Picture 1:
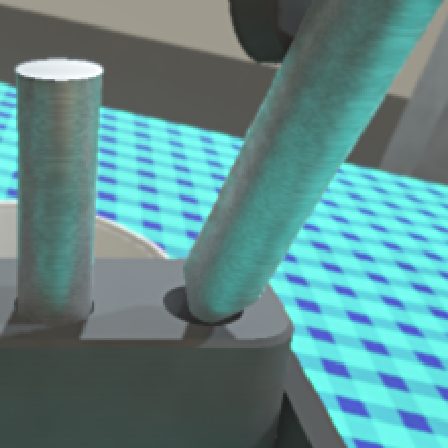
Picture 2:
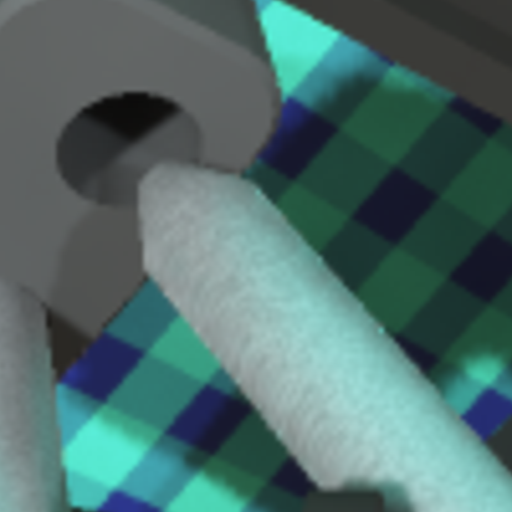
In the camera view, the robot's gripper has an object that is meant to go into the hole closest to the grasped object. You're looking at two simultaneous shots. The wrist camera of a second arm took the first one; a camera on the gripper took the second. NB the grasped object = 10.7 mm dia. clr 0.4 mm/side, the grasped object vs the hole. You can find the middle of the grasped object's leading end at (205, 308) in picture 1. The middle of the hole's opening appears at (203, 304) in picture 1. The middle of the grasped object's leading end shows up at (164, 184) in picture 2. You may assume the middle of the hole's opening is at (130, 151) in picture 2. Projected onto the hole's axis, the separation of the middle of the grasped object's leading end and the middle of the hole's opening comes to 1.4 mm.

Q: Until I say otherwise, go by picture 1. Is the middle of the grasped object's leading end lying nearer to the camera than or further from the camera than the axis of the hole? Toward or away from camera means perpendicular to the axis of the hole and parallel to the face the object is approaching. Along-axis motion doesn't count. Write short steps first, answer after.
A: Picture 1: tip at (205, 308), hole at (203, 304)
Picture 2: tip at (164, 184), hole at (130, 151)
Let g be the gap along the axis, d the offset away from picture 1's camera, and s the offset to the right in picture 1
s ≈ 0.4 mm
In picture 1 it looks -0.5 mm out along the axis: 0.87 g + 0.5 d = -0.5
In picture 2 it looks 3.1 mm out along the axis: 0.63 g - 0.66 d - 0.4 s = 3.1
Solving: g = 1.5 mm, d = -3.5 mm
So: nearer

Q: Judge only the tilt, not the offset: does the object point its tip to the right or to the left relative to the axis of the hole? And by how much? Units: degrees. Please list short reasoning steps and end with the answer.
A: Tip at (205, 308)
30 mm back along its center line: (298, 140)
If it were straight, that would be at (230, 99)
The difference has a component of 69.8 px to the right
At about 8.85 px/mm, that's 69.8 / 8.85 = 7.9 mm
Its rear end leans asin(7.9 / 30) = 15° that way, so its tip points to the left
So: left, 15 degrees

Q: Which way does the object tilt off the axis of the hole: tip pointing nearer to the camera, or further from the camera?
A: further
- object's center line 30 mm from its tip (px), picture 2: (372, 432)
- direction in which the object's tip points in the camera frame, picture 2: [-0.59, -0.59, 0.55]
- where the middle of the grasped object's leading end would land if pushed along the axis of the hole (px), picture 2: (162, 173)
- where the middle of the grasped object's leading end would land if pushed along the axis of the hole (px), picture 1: (204, 317)

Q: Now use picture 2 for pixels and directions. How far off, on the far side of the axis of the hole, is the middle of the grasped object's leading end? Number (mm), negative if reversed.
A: 2.9

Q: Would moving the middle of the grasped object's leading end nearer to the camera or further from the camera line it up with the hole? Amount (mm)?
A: nearer, 2.9 mm
